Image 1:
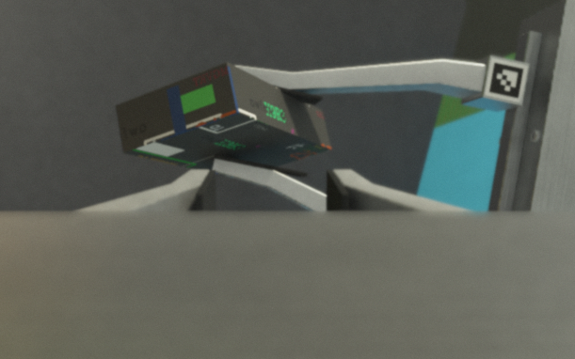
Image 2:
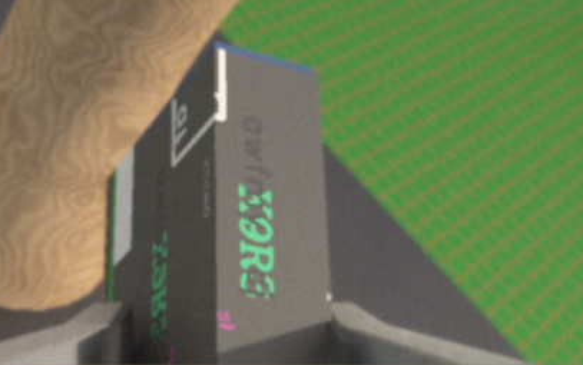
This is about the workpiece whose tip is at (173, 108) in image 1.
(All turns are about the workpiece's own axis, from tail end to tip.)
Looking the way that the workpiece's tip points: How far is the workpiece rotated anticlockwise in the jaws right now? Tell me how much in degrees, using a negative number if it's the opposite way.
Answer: -26
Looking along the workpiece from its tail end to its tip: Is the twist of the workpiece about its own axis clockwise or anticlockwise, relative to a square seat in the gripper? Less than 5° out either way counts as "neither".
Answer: clockwise
